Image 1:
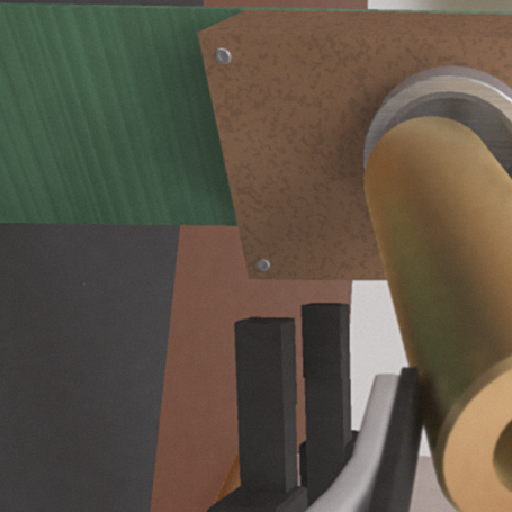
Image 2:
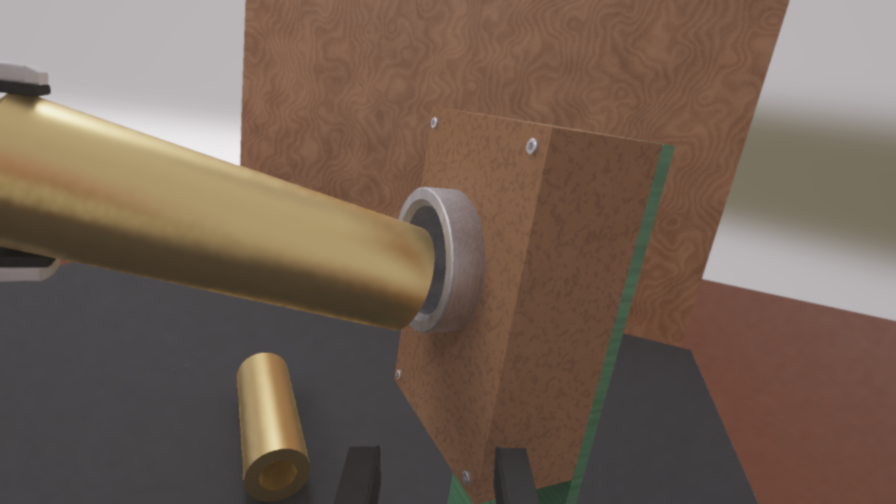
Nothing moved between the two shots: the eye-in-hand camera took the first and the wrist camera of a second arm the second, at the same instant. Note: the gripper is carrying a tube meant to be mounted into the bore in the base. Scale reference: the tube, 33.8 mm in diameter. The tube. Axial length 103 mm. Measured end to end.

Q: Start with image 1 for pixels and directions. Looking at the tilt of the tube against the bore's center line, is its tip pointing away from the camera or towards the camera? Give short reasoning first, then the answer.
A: Tip at (430, 181)
50 mm back along its center line: (472, 268)
If it were straight, that would be at (404, 274)
The difference has a component of 17.9 px towards the camera
At about 4.43 px/mm, that's 17.9 / 4.43 = 4.0 mm
Its tail end leans asin(4.0 / 50) = 5° that way, so its tip points away from the camera
So: Away
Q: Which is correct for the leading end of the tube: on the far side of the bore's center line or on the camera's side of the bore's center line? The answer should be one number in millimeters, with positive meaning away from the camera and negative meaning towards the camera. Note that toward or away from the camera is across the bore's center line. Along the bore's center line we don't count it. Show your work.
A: Image 1: tip at (430, 181), bore at (452, 167)
Image 2: tip at (405, 278), bore at (418, 259)
Let g be the gap along the axis, d the offset away from image 1's camera, and s the offset to the right in image 1
s ≈ -4.7 mm
In image 1 it looks 4.7 mm out along the axis: 0.35 g + 0.94 d + 0.03 s = 4.7
In image 2 it looks 4.2 mm out along the axis: 0.92 g - 0.33 d - 0.23 s = 4.2
Solving: g = 4.6 mm, d = 3.4 mm
So: 3.4
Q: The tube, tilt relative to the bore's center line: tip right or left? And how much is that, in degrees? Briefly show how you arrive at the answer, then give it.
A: Tip at (430, 181)
50 mm back along its center line: (472, 268)
If it were straight, that would be at (404, 274)
The difference has a component of 65.0 px right
At about 5.1 px/mm, that's 65.0 / 5.1 = 12.7 mm
Its tail end leans asin(12.7 / 50) = 15° that way, so its tip points left
So: Left, 15°
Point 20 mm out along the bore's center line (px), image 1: (446, 197)
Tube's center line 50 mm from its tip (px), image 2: (245, 233)
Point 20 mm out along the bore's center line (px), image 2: (358, 259)
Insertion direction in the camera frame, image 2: [0.89, 0.01, 0.46]
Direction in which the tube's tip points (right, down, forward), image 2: [0.82, 0.27, 0.50]
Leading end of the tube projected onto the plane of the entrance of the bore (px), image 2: (418, 277)
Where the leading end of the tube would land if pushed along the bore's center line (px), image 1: (432, 175)
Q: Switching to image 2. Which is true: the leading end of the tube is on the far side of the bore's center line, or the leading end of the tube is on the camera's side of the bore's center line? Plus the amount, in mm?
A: Camera's side, 0.1 mm
